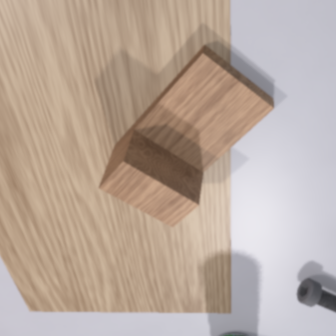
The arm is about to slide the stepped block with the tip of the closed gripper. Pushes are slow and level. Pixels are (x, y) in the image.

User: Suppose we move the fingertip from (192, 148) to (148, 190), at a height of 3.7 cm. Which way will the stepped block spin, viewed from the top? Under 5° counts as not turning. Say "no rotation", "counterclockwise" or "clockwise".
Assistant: no rotation
